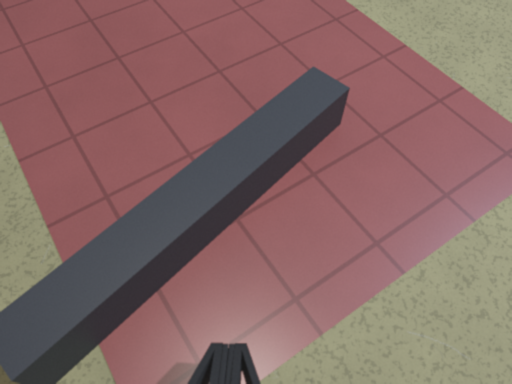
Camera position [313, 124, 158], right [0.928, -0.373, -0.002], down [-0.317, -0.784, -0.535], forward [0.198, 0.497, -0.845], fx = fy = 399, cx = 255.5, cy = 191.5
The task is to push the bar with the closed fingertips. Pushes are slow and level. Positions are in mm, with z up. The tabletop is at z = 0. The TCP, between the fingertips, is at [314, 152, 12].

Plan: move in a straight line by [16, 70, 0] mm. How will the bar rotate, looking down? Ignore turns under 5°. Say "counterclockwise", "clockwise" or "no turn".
no turn
